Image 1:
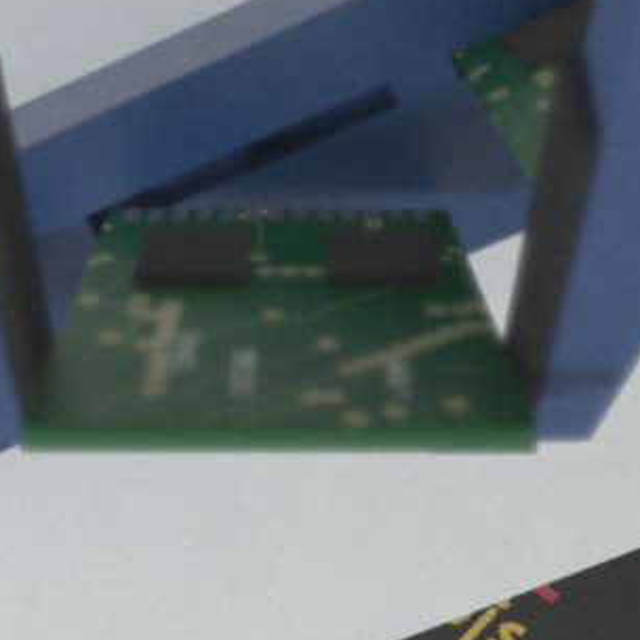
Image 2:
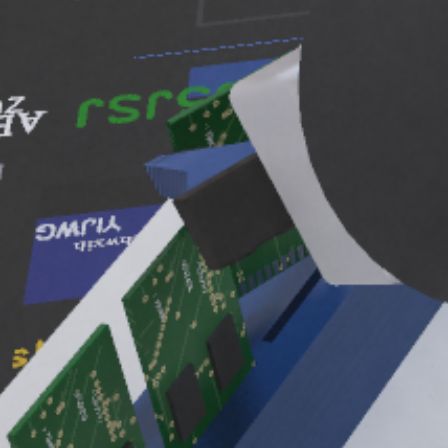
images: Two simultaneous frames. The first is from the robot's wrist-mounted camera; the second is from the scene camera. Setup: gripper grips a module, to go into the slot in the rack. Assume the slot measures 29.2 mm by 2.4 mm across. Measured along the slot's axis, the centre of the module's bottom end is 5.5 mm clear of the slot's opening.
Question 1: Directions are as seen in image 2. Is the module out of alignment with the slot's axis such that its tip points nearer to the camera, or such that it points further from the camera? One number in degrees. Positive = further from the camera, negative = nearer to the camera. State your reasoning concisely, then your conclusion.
If it were straight, the module would be seen about 49° from end-on
It's seen about 48° from end-on
Its tail end leans 49 - 48 = 1° nearer to the camera, so its tip points further from the camera
=> 1

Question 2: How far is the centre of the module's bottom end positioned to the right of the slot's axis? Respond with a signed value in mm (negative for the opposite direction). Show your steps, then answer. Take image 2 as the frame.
Tip at (274, 273), slot at (303, 293)
Gap along the axis ≈ 5.5 mm
Pushed straight in, it lands at (279, 293)
Its miss has a component of 23.4 px to the left
Scale that way ≈ 5.04 px/mm
Offset = 23.4 / 5.04 = 4.6 mm
=> -4.6

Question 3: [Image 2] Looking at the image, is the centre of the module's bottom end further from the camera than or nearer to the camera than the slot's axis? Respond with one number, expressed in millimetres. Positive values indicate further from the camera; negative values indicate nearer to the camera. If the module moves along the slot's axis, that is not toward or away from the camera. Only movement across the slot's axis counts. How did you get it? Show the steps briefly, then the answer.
Image 2: tip at (274, 273), slot at (303, 293)
Image 1: tip at (279, 217), slot at (240, 162)
Let g be the gap along the axis, d the offset away from image 2's camera, and s the offset to the right in image 2
s ≈ -4.6 mm
In image 2 it looks 5.2 mm out along the axis: 0.75 g + 0.66 d = 5.2
In image 1 it looks 4.3 mm out along the axis: 0.23 g + 0.91 d - 0.34 s = 4.3
Solving: g = 5.5 mm, d = 1.6 mm
=> 1.6

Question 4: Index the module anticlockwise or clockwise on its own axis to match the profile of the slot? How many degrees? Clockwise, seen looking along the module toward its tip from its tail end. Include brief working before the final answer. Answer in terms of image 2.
Across its tip, its midline runs from (216, 310) to (331, 238)
Matched to the slot, that would run from (238, 321) to (310, 228)
So it's rolled about 24° clockwise
=> anticlockwise, 24°
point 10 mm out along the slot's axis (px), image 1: (237, 190)
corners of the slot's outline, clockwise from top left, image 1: (84, 216), (388, 81), (399, 106), (96, 239)
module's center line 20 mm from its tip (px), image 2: (257, 199)
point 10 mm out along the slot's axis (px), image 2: (295, 256)
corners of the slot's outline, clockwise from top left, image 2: (333, 245), (343, 248), (271, 342), (261, 340)
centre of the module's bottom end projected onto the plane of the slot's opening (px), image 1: (279, 201)

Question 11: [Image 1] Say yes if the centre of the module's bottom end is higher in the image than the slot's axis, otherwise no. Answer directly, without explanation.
no

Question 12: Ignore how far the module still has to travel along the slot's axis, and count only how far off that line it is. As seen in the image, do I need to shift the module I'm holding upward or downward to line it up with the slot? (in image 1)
upward

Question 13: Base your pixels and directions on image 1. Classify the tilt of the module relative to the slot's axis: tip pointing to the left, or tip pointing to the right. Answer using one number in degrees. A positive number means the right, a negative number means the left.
0

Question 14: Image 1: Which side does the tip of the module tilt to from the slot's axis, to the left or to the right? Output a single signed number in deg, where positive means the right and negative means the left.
0
